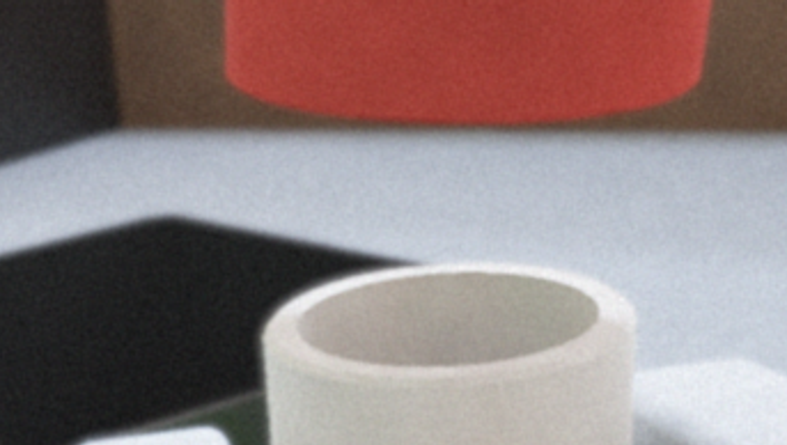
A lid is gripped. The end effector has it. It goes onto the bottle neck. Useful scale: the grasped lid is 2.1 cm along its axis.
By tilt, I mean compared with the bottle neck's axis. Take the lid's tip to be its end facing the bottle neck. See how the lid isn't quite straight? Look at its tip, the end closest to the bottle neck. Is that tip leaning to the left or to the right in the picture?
Left
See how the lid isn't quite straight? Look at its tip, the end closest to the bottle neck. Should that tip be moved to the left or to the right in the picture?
Right
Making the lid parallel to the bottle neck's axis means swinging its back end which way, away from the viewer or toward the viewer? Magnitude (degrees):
1 degree away
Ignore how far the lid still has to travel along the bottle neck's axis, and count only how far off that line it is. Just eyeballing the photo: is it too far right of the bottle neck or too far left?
It's too far right.
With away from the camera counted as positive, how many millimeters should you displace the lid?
1.9 mm
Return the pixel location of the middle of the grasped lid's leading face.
(455, 73)
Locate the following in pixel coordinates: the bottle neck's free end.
(444, 315)
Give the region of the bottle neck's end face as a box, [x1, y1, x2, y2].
[271, 264, 627, 377]
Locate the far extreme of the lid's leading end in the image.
(454, 33)
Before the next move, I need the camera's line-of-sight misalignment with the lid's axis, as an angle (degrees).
79
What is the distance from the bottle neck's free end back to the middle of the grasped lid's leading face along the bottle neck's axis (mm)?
14.3
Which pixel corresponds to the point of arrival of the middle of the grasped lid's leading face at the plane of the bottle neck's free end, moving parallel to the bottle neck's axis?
(459, 325)
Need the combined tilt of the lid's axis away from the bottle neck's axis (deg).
5
